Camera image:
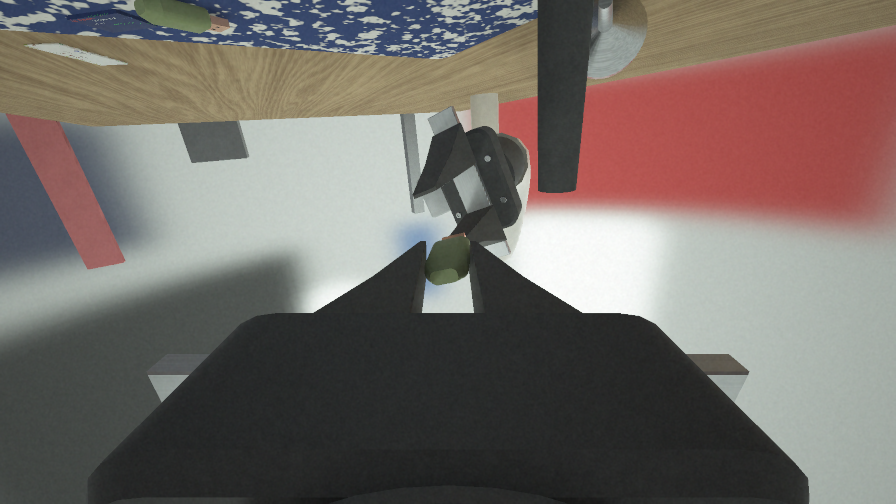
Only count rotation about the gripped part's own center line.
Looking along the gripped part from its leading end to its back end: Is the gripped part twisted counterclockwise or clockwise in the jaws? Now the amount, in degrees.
16.0° clockwise
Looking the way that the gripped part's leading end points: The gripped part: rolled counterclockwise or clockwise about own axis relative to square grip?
counterclockwise
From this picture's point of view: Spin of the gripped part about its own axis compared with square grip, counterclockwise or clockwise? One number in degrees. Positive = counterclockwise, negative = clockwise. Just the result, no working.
+16.0
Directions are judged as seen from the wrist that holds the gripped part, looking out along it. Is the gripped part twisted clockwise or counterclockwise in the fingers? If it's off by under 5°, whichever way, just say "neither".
counterclockwise
